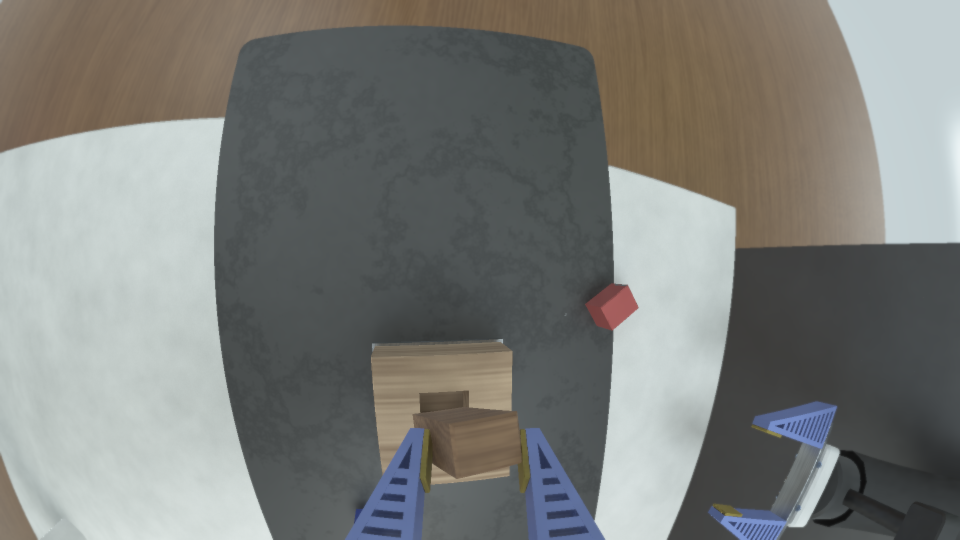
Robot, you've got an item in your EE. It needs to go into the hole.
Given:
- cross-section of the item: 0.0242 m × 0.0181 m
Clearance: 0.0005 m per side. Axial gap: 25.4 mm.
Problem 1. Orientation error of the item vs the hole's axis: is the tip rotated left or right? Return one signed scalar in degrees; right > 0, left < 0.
-17

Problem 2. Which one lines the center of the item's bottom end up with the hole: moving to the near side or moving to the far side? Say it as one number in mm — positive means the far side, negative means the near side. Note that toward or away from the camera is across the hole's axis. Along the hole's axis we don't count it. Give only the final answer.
2

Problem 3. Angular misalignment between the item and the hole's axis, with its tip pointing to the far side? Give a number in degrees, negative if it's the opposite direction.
17

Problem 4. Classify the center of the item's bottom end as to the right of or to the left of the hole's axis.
left

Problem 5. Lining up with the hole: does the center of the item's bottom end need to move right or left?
right

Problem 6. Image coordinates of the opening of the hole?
(444, 409)

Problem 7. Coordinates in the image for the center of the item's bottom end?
(440, 430)

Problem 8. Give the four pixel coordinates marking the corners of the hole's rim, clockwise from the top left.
(419, 393), (468, 390), (469, 423), (421, 426)

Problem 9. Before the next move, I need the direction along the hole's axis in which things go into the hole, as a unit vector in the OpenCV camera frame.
[-0.21, -0.03, 0.98]

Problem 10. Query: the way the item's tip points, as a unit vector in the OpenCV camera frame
[-0.41, 0.30, 0.86]

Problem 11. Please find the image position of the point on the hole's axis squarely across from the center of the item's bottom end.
(451, 430)

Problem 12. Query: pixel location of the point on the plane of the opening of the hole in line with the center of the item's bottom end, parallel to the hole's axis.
(435, 408)
